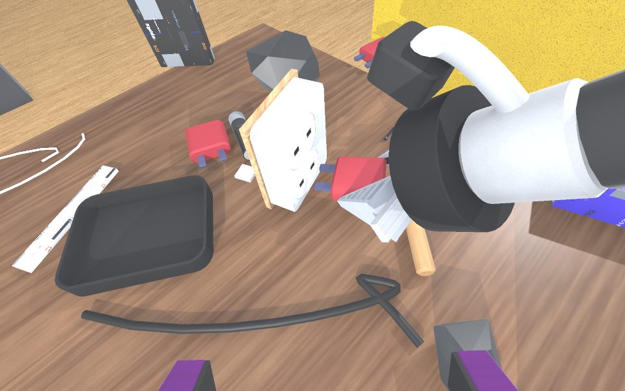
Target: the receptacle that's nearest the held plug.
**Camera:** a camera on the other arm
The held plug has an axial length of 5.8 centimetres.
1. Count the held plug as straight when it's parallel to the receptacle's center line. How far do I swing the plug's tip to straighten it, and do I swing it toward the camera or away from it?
4°, away from the camera

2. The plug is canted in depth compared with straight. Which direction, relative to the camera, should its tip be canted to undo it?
Away from the camera

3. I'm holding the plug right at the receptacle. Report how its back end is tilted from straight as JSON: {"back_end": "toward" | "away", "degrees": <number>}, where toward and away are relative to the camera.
{"back_end": "away", "degrees": 4}

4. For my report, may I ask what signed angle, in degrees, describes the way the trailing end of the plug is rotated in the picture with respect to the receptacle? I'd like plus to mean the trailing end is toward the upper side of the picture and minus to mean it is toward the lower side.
+15°

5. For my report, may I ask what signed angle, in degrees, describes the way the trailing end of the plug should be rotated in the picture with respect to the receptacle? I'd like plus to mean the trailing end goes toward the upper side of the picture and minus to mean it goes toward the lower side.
-15°

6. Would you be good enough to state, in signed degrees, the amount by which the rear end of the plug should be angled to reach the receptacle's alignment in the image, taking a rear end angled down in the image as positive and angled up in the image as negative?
+15°
